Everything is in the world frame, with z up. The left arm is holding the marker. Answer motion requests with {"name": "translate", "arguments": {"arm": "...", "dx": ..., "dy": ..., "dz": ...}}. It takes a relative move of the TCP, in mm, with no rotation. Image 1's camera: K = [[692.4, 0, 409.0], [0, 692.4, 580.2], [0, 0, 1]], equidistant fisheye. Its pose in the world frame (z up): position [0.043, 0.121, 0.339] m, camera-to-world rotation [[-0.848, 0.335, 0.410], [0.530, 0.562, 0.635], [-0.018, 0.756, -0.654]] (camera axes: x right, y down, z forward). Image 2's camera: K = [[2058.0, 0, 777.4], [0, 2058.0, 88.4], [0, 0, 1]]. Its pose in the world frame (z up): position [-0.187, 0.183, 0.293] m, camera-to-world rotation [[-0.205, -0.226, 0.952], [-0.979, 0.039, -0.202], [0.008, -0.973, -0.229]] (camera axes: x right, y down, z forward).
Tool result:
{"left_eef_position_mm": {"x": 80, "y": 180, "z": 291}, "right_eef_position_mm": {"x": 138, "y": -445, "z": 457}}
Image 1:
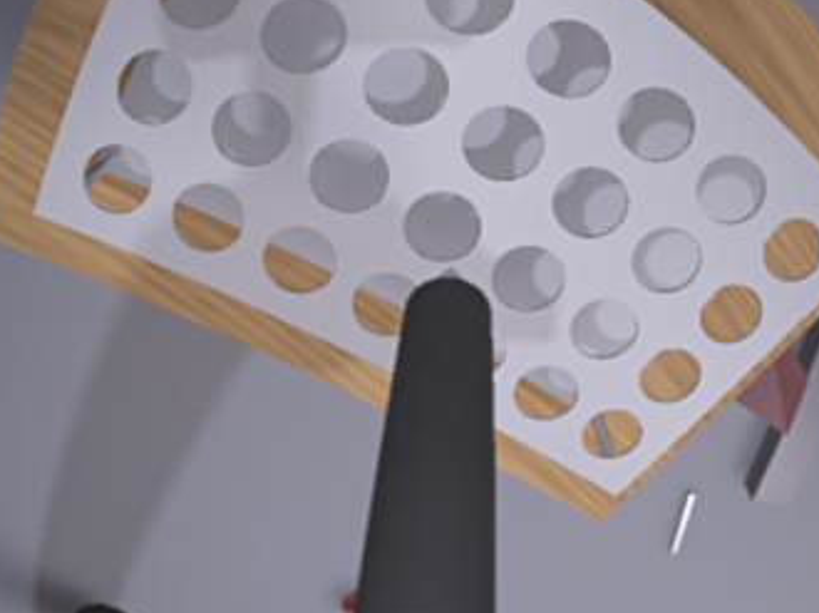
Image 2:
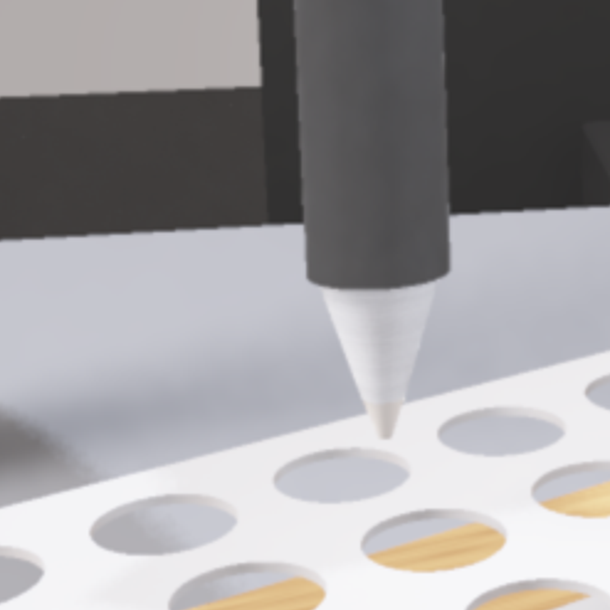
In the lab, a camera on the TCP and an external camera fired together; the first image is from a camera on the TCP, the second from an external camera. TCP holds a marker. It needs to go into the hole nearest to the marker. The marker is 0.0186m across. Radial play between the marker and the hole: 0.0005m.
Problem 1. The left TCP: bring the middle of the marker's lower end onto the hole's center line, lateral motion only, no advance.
{"name": "translate", "arguments": {"arm": "left", "dx": -1, "dy": -6, "dz": 0}}
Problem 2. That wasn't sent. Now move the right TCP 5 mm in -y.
{"name": "translate", "arguments": {"arm": "right", "dx": 0, "dy": -5, "dz": 0}}
